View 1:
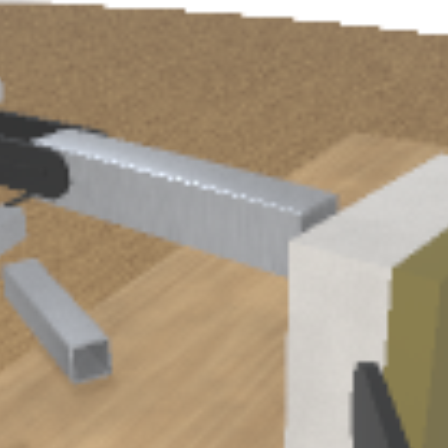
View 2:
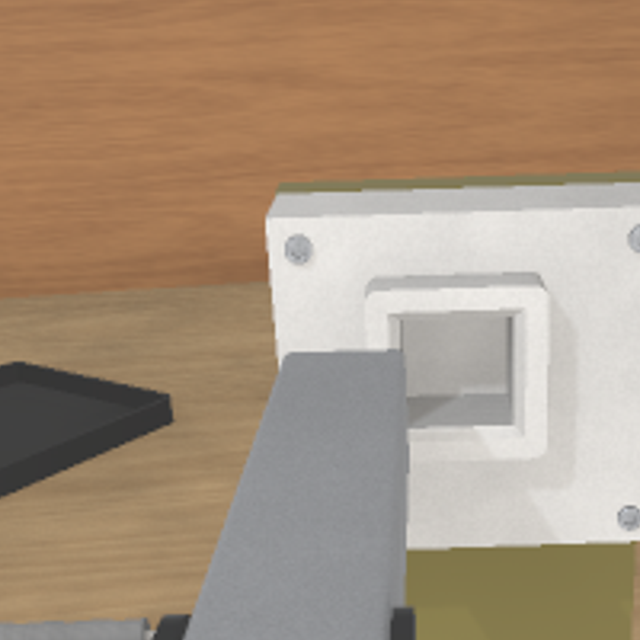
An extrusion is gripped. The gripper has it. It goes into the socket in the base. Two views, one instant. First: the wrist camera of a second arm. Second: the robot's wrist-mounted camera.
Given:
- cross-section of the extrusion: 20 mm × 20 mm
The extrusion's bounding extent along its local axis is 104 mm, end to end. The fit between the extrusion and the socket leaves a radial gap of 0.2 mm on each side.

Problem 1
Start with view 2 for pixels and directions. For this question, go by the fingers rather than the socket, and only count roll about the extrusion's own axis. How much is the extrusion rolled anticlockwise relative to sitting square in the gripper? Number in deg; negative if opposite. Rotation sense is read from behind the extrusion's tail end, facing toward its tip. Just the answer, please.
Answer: 0.0
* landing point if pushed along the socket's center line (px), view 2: (351, 374)
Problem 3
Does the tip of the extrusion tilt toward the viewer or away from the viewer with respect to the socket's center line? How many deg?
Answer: away, 1.1°
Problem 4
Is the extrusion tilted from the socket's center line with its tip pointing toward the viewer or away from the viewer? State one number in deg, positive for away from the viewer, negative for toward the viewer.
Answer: 1.1
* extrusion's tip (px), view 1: (318, 237)
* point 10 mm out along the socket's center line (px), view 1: (307, 273)
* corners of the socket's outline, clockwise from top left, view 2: (399, 323), (514, 319), (514, 428), (404, 432)
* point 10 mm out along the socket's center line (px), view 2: (460, 395)
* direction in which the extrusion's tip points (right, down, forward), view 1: [0.80, 0.30, -0.53]
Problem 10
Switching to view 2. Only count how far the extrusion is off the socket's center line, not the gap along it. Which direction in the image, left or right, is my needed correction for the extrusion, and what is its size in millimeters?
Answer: Right, 19 mm
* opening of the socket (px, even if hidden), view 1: (341, 283)
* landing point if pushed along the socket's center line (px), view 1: (378, 253)
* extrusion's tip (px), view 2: (347, 409)
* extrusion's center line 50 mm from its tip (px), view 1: (176, 196)
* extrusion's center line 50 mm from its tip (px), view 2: (325, 533)
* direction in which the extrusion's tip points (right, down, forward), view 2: [-0.02, -0.44, 0.90]
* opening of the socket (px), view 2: (458, 377)
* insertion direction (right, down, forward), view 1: [0.80, 0.28, -0.53]
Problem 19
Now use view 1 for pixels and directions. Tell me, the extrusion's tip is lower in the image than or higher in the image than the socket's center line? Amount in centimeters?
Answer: higher, 1.0 cm
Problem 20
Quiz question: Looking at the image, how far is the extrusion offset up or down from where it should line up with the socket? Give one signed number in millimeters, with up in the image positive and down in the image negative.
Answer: +10 mm
